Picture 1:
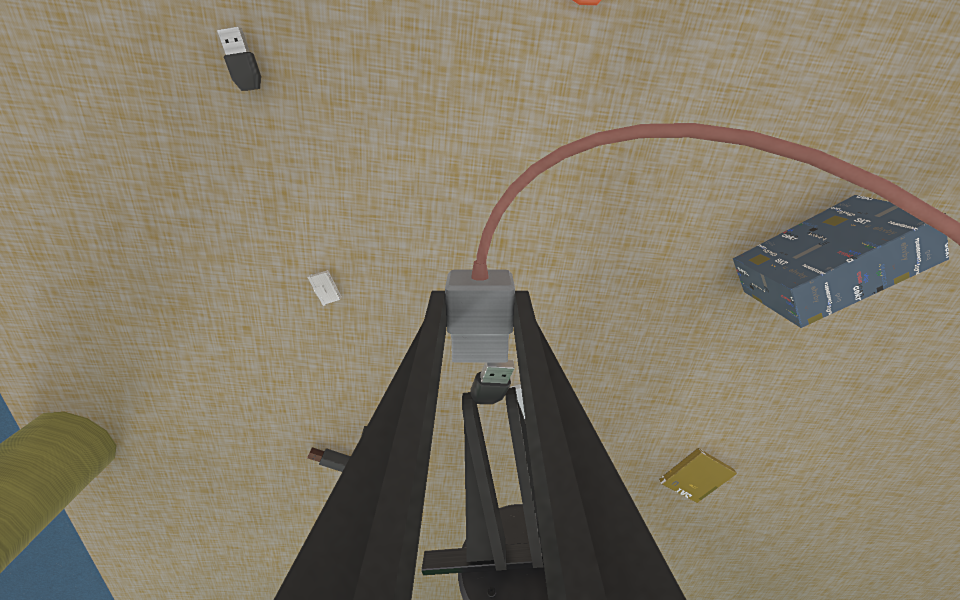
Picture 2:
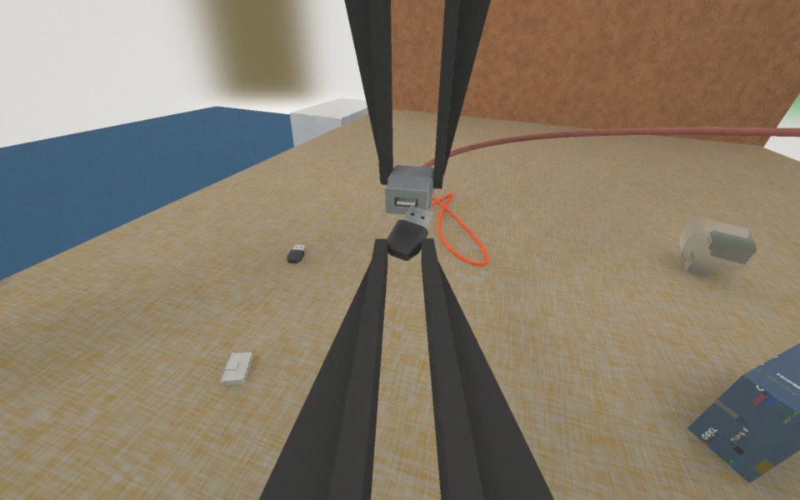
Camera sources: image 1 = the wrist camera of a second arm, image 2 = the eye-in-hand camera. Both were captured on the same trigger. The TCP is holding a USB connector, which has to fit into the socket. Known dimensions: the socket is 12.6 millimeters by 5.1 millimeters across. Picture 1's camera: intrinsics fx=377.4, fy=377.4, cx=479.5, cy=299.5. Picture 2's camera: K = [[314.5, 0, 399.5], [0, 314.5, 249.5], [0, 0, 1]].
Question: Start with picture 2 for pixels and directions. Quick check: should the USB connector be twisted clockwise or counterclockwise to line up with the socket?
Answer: counterclockwise
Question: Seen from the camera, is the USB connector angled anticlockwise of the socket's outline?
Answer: No
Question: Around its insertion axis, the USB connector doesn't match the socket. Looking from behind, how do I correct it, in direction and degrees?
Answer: Counter-clockwise by 7°
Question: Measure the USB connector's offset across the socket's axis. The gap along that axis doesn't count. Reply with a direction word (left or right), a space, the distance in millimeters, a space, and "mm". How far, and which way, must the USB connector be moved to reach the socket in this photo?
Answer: left 9 mm
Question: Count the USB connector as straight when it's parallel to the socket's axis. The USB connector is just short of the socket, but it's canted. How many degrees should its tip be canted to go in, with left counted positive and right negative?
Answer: +9°
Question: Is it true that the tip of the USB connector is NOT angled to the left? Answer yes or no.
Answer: yes
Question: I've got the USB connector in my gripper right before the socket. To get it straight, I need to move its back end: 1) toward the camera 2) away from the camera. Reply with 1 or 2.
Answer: 1
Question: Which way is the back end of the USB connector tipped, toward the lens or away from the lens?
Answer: Away from the lens
